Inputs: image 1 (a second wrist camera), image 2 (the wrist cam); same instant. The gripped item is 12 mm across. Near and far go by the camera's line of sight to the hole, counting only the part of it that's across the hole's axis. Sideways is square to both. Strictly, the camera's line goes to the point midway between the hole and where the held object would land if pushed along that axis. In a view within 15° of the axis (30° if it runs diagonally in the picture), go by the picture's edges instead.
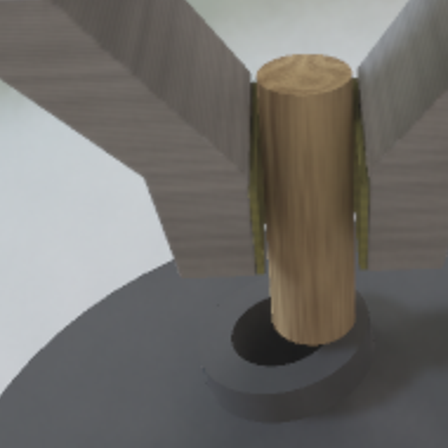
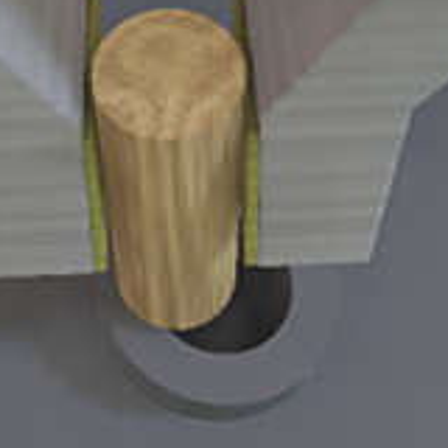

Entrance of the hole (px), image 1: (282, 327)
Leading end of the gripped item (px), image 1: (313, 315)
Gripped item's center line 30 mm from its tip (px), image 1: (306, 133)
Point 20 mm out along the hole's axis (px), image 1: (253, 213)
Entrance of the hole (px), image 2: (220, 281)
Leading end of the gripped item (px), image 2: (176, 272)
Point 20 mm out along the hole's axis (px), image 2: (257, 198)
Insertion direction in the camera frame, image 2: [-0.13, 0.58, 0.81]
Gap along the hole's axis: 1.5 mm
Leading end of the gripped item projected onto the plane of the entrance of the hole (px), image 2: (174, 278)
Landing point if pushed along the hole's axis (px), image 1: (315, 323)

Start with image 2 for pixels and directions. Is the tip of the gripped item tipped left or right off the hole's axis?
Right

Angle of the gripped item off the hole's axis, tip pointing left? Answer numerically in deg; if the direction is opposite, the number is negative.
-9
